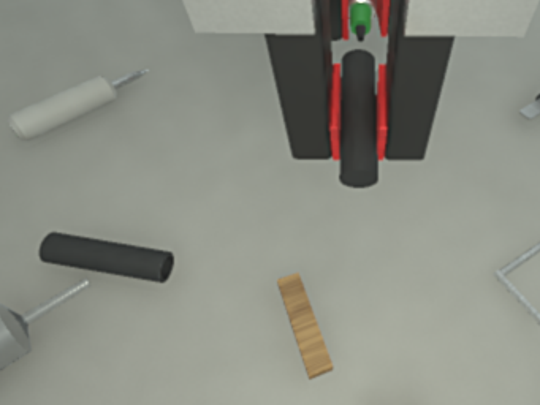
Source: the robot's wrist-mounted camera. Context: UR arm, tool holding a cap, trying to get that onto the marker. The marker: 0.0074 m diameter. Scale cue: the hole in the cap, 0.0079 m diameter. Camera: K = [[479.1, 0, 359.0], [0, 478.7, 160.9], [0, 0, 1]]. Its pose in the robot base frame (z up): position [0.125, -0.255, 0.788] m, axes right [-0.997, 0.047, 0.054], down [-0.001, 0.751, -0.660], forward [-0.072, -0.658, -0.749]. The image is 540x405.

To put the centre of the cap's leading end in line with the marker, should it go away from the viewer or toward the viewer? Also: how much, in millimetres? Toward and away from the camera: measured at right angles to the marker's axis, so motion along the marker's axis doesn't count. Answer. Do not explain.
3 mm toward
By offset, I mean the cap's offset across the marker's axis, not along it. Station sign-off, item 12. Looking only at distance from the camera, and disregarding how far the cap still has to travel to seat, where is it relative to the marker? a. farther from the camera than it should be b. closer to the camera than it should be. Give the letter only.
a
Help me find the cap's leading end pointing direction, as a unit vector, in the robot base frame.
[-0.03, -0.98, 0.20]
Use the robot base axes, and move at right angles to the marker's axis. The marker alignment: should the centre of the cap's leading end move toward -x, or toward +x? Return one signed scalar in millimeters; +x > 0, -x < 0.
0
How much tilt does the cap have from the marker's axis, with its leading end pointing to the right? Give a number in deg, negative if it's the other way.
-0.8
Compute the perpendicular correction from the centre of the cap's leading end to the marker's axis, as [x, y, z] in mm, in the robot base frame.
[-0.4, 0.7, 3.4]
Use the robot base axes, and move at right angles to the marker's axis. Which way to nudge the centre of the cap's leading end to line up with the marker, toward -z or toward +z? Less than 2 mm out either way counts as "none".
+z
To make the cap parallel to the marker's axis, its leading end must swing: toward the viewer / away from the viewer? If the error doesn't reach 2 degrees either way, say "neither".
neither
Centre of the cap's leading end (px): [358, 60]
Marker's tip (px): [360, 39]
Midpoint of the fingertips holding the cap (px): [358, 129]
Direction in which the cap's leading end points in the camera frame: [-0.01, -0.87, 0.49]
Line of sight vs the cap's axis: 48.4 degrees
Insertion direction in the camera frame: [0.01, -0.87, 0.50]
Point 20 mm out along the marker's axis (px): [360, 88]
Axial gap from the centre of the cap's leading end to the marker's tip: 6 mm
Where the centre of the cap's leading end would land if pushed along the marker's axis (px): [358, 46]
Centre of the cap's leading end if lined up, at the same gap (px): [360, 52]
